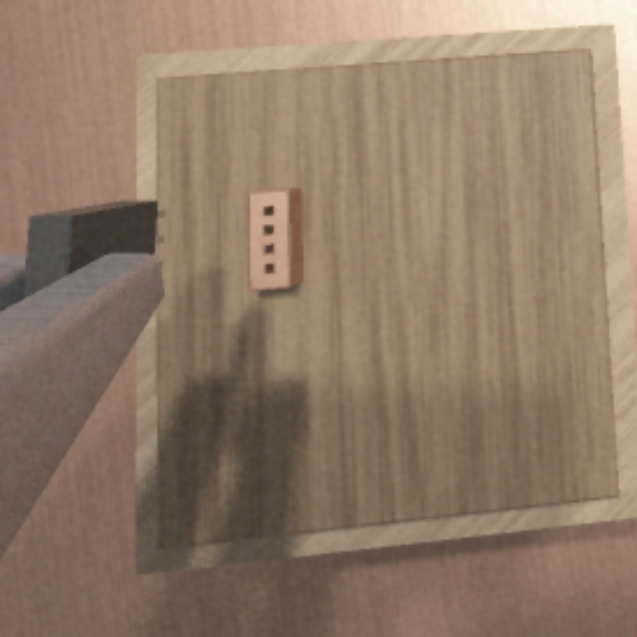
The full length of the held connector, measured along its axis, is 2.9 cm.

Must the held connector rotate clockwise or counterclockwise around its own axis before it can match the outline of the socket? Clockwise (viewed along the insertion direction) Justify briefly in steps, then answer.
Across its tip, its midline runs from (156, 294) to (162, 209)
Matched to the socket, that would run from (160, 294) to (159, 209)
So it's rolled about 4° clockwise
So: Counterclockwise

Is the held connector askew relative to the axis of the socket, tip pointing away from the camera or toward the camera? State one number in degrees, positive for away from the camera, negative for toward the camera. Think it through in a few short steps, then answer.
If it were straight, the held connector would be seen about 24° from end-on
It's seen about 23° from end-on
Its rear end leans 24 - 23 = 1° toward the camera, so its tip points away from the camera
So: 1

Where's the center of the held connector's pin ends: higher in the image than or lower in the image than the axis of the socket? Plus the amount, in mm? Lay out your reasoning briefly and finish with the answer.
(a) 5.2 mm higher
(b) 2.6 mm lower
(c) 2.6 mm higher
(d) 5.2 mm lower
Tip at (159, 251), socket at (268, 239)
Gap along the axis ≈ 48.3 mm
Pushed straight in, it lands at (277, 223)
Its miss has a component of 14.0 px up in the image
Scale that way ≈ 5.43 px/mm
Offset = 14.0 / 5.43 = 2.6 mm
So: c

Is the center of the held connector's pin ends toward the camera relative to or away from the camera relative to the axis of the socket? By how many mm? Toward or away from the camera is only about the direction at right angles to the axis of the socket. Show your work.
Tip at (159, 251), socket at (268, 239)
Gap along the axis ≈ 48.3 mm
Pushed straight in, it lands at (277, 223)
Its miss has a component of 11.4 px toward the camera
Scale that way ≈ 5.66 px/mm
Offset = 11.4 / 5.66 = 2.0 mm
So: Toward, 2.0 mm

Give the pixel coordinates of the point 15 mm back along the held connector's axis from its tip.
(106, 267)

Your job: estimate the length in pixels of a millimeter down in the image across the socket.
5.4

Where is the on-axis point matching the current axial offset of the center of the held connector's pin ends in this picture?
(147, 274)
